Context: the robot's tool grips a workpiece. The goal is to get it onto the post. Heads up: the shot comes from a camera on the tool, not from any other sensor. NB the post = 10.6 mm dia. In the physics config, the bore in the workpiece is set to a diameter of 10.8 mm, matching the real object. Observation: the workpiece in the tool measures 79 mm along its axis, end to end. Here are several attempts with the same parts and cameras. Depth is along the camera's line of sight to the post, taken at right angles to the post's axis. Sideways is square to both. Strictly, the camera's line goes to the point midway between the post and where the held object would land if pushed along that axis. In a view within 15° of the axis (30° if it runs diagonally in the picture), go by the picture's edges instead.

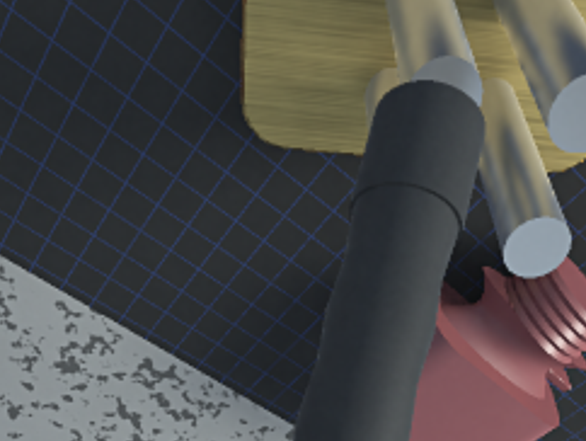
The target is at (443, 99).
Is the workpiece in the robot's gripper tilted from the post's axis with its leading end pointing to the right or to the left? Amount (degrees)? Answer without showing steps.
22° right
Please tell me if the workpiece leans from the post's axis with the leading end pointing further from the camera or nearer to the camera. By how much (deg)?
19° nearer

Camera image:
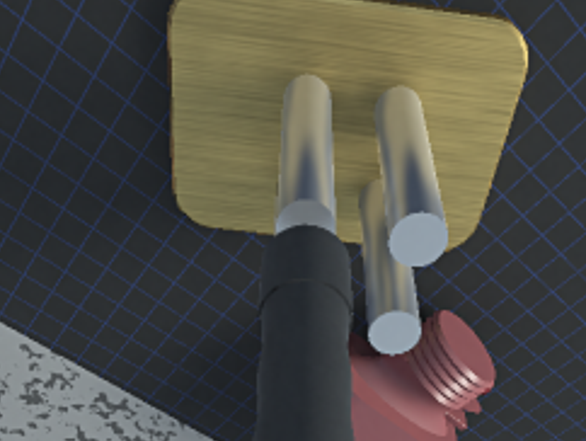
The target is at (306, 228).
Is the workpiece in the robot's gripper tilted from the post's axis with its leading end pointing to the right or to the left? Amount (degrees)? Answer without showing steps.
0°
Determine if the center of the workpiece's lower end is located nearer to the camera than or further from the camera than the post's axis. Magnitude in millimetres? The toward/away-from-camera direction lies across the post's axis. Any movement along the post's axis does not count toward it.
0 mm
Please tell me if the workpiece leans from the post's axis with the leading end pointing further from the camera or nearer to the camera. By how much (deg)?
0°

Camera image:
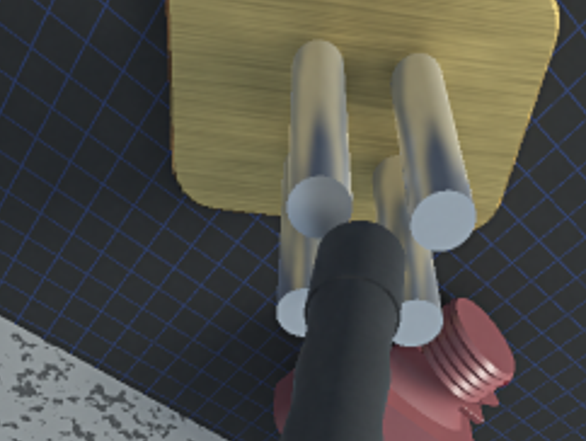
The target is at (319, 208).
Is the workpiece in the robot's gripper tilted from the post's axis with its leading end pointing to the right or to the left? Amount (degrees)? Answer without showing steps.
7° right
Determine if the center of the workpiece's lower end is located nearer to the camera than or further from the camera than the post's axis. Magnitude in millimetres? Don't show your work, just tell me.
8 mm further
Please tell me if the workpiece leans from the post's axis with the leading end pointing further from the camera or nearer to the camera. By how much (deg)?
1° further

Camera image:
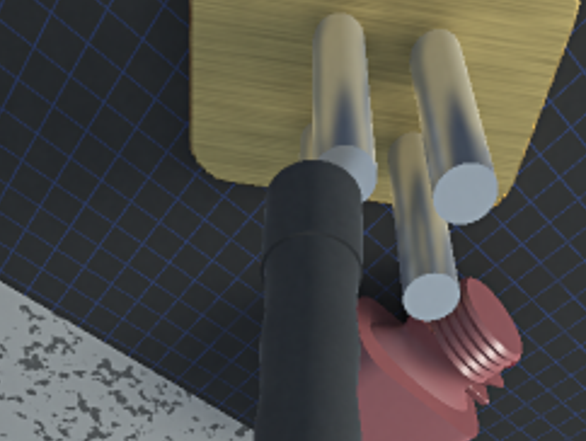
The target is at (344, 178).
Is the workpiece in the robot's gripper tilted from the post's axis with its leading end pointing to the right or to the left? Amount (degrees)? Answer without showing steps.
1° right
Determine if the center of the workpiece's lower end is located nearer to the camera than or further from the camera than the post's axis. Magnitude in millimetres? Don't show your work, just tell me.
1 mm nearer
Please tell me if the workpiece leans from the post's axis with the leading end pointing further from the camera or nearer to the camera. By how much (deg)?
9° nearer
